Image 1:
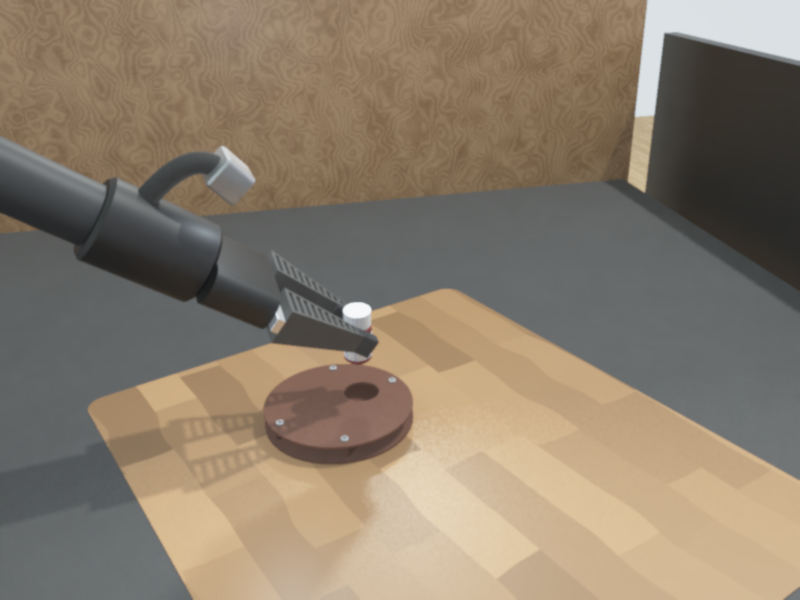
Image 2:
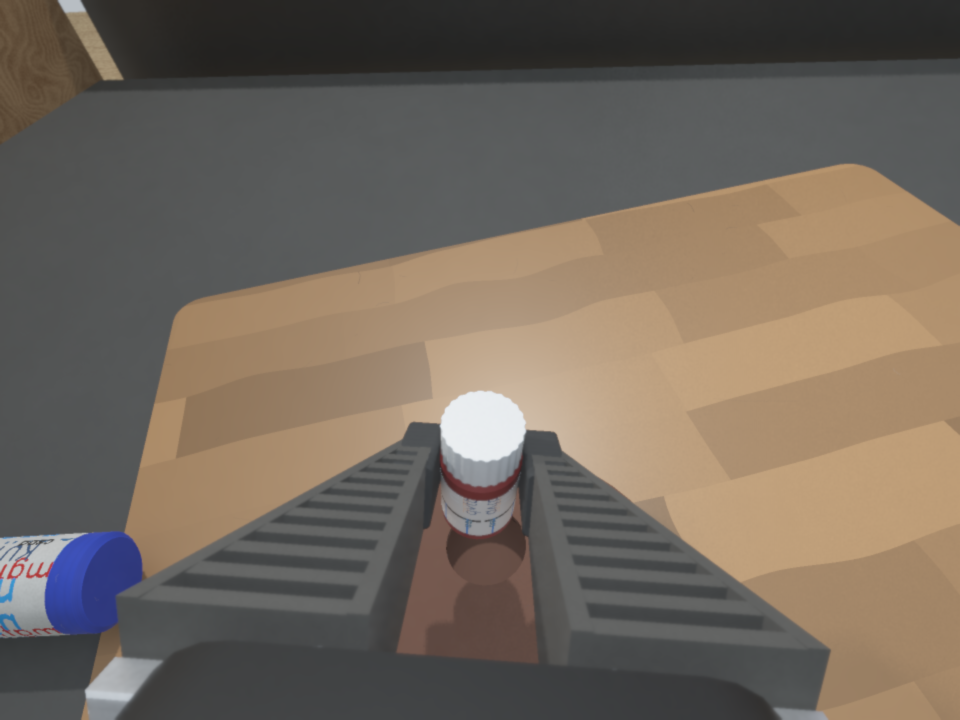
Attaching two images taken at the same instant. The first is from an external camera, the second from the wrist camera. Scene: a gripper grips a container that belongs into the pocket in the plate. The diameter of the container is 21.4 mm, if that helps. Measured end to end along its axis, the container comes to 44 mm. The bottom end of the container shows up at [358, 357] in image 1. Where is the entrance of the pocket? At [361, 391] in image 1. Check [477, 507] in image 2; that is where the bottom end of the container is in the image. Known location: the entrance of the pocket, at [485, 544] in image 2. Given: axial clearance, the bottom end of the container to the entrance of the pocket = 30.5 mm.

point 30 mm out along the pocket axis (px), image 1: [359, 358]
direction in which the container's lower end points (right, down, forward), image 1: [-0.01, 0.85, 0.53]
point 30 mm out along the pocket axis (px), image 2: [478, 504]
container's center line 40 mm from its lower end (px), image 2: [482, 433]
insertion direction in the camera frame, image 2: [0.08, 0.66, 0.74]
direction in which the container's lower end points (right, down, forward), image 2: [-0.03, 0.66, 0.75]
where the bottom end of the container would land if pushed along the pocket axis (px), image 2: [485, 547]
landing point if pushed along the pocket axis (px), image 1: [359, 391]
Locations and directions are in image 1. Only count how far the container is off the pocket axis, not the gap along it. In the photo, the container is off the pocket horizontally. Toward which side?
The left side
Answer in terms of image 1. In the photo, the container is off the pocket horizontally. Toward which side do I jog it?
The right side
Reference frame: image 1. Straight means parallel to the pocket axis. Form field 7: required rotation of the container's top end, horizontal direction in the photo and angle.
Left, 2°
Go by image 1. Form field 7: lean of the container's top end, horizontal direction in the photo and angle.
Right, 2°
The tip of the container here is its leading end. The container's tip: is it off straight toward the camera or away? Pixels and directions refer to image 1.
Away, by 6°.
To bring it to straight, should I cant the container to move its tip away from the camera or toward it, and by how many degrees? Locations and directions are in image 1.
Tip toward the camera, 6°
